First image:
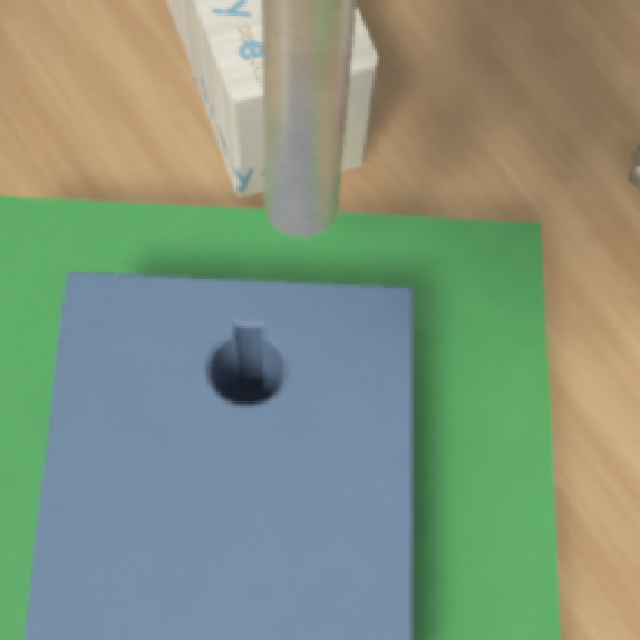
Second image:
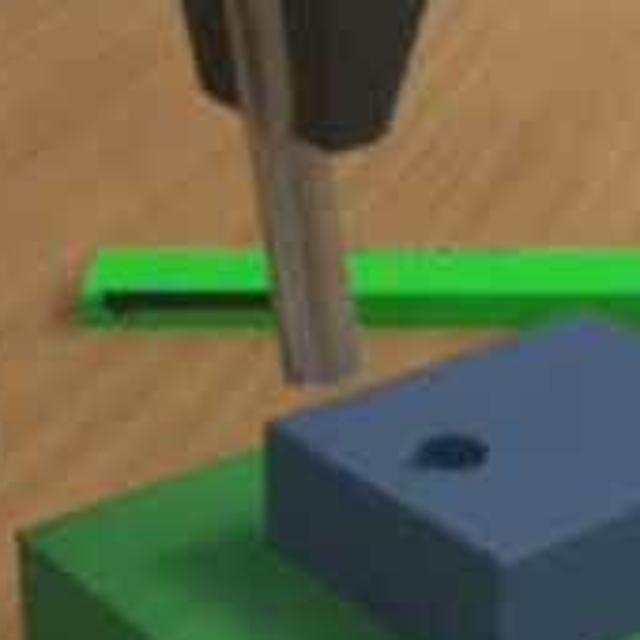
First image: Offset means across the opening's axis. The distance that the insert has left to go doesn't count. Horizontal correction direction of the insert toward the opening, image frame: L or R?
L
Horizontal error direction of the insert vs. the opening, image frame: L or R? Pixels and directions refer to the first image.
R
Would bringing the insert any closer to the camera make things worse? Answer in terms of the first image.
No
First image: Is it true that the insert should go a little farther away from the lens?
No
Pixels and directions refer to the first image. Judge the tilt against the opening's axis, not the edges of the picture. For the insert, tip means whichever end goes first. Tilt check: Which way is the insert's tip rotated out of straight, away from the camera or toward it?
The tip is rotated 8° toward the camera.
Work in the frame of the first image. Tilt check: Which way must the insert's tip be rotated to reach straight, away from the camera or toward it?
The tip must be rotated 8° away from the camera.
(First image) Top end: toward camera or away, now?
away
